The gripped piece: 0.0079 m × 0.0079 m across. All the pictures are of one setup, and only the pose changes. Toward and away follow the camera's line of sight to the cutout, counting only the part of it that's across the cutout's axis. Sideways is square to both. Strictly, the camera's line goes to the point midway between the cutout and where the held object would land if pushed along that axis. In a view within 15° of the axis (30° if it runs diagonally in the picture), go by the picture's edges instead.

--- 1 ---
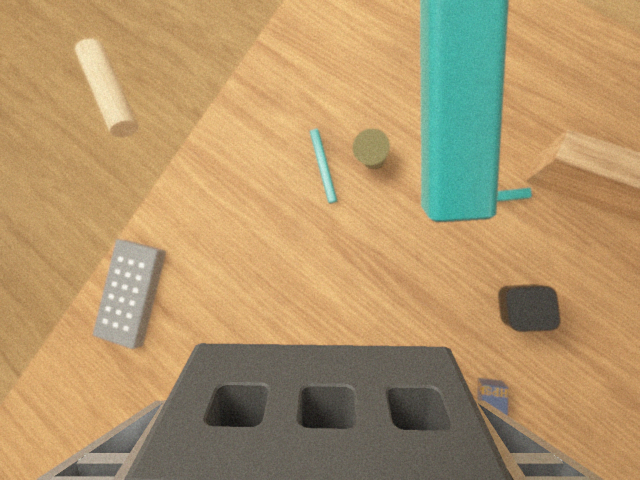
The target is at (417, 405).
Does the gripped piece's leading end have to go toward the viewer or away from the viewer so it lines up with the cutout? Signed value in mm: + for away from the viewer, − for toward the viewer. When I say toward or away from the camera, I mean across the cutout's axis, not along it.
-3
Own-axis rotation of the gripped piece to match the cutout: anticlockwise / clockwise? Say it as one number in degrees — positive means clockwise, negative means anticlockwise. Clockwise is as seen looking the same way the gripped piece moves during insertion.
-3.0
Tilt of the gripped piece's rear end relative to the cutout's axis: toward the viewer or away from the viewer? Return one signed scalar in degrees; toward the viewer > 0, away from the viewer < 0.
-0.2

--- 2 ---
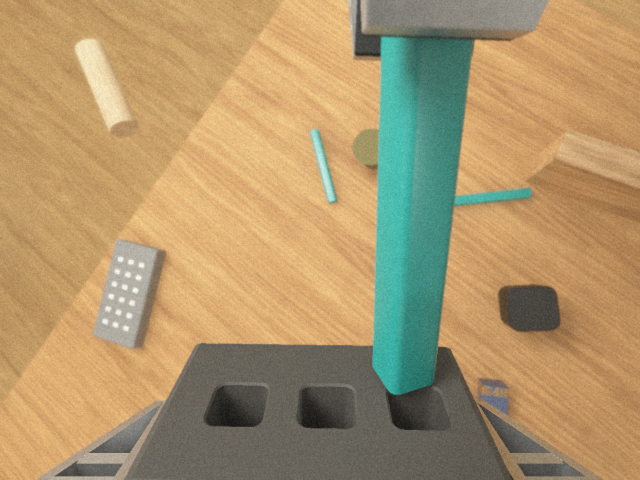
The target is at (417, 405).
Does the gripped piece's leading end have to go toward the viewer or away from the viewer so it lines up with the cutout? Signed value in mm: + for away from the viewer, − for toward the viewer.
-6
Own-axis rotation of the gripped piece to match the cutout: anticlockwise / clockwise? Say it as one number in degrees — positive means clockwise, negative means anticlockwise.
20.1
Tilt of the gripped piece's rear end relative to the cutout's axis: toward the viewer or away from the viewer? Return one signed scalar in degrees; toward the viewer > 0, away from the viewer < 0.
4.2

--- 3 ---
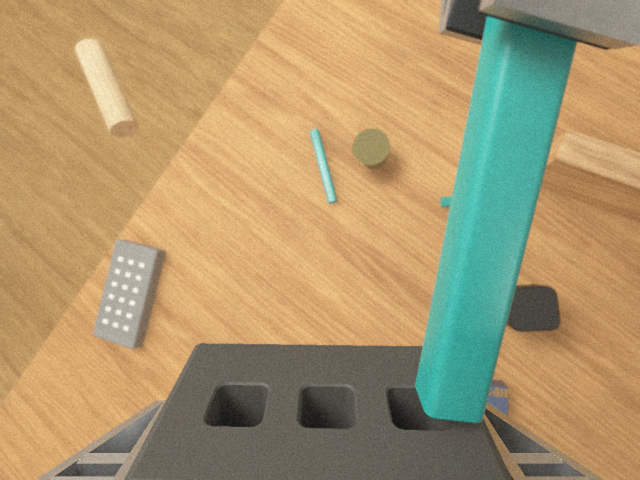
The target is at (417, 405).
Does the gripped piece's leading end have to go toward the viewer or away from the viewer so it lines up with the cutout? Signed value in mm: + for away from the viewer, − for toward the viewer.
1
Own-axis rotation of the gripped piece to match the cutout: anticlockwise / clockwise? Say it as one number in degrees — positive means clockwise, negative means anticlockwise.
0.0
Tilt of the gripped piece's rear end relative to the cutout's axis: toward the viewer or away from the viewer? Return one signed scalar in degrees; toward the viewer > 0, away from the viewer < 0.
-8.3

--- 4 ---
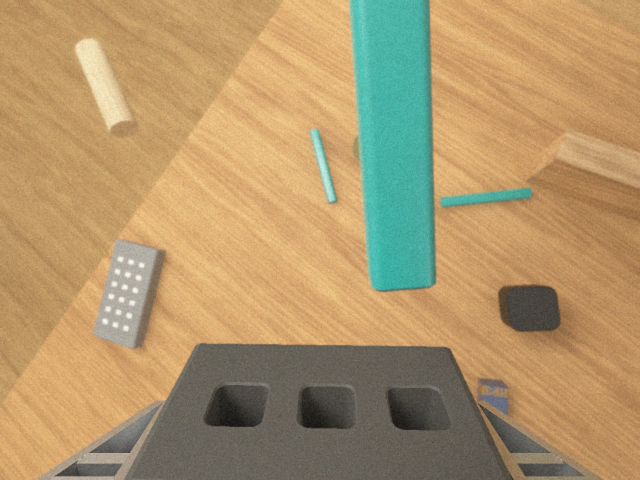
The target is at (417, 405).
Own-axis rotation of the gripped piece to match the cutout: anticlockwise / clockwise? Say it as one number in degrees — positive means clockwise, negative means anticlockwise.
0.0
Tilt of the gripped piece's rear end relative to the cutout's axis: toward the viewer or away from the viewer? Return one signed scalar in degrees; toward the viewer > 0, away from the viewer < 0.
-5.0

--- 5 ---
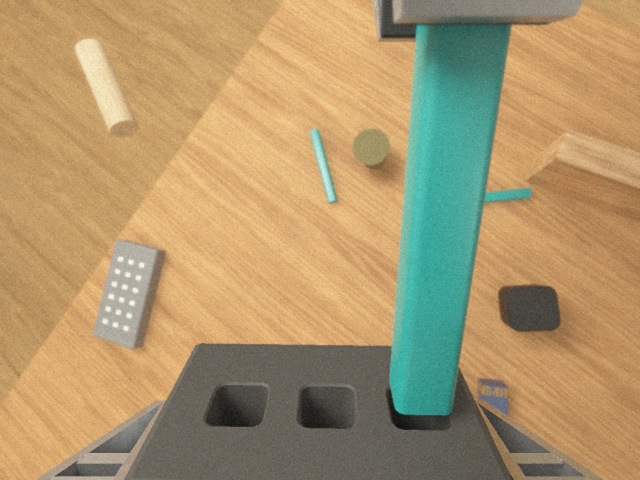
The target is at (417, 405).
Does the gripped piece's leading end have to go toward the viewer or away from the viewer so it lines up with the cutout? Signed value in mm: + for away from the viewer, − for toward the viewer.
0
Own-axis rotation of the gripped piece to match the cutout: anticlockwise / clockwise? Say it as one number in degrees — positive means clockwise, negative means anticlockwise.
0.0
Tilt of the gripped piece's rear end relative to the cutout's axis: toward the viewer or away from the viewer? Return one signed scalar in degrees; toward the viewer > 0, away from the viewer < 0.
0.0

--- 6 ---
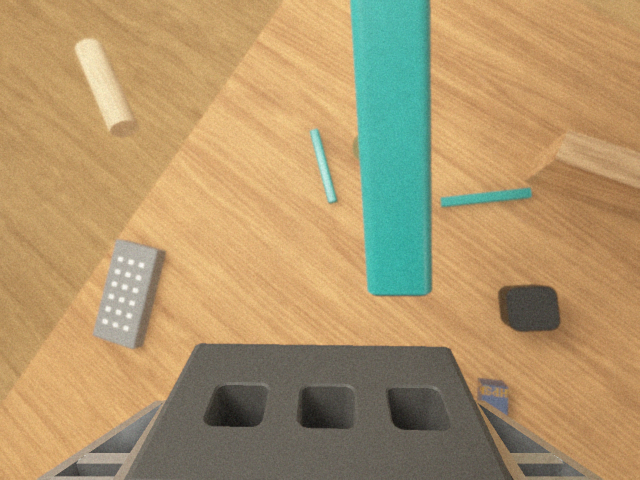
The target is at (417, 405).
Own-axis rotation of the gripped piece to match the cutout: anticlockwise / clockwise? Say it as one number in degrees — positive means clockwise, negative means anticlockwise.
-8.8
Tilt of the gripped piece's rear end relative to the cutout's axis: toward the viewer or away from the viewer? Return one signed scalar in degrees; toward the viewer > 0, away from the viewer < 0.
-2.2

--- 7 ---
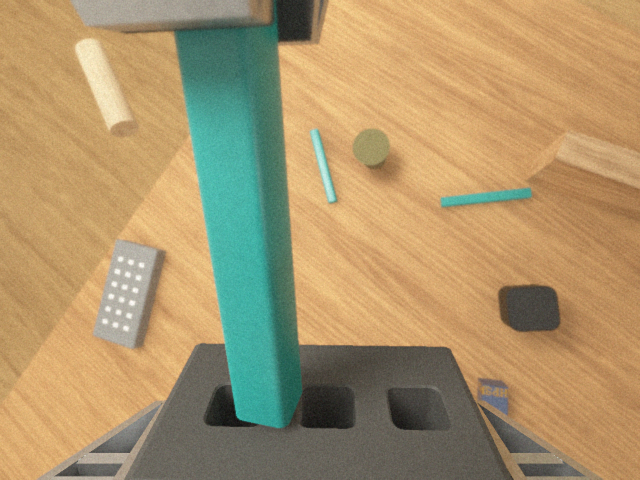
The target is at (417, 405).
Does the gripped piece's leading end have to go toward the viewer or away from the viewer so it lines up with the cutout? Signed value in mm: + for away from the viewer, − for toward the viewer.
2
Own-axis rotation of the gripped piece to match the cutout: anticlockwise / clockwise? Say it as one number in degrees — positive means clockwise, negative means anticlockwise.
-14.1
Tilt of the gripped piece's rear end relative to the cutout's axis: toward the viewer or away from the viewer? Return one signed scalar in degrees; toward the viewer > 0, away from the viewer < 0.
2.9

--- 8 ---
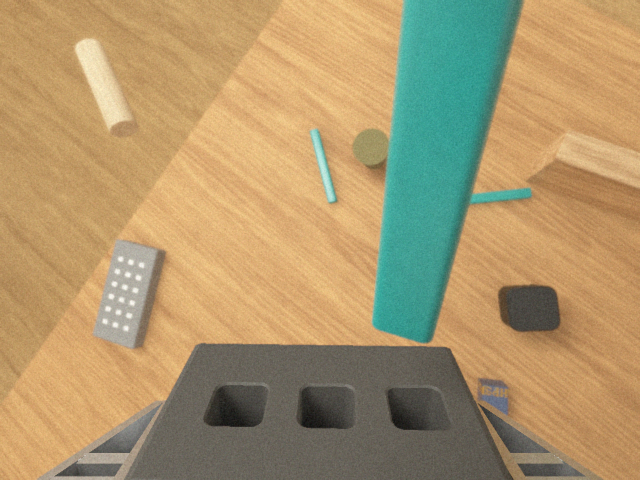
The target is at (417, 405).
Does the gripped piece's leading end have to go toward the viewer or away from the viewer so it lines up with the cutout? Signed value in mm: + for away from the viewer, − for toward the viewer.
1
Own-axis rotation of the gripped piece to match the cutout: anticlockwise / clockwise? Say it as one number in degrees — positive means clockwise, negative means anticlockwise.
-21.1
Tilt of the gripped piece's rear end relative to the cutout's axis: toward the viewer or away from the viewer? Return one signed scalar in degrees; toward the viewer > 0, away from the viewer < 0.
18.3
